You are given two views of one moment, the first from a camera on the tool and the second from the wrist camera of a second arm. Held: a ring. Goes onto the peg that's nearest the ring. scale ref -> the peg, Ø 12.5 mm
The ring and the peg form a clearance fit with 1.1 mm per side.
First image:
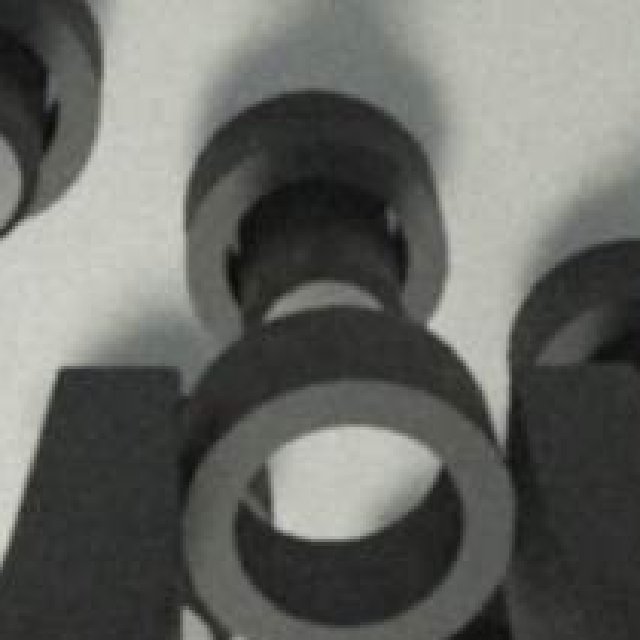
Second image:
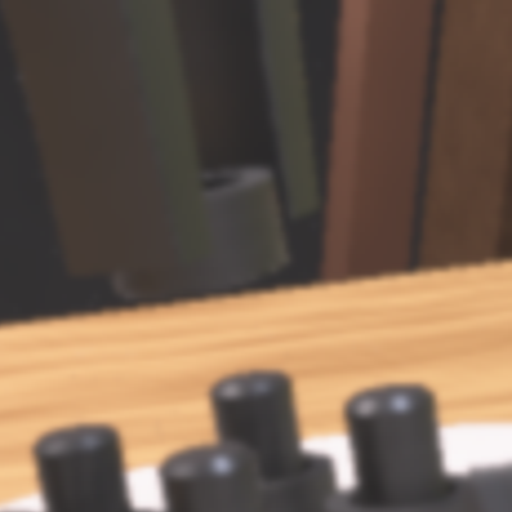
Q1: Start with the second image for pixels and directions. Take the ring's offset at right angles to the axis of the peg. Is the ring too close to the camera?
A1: Yes.
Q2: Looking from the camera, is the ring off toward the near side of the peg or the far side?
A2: Near side
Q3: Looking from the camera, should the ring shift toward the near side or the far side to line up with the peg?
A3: Far side
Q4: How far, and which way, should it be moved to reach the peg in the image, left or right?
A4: 3.3 mm left
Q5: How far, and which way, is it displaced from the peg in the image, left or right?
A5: 3.3 mm right
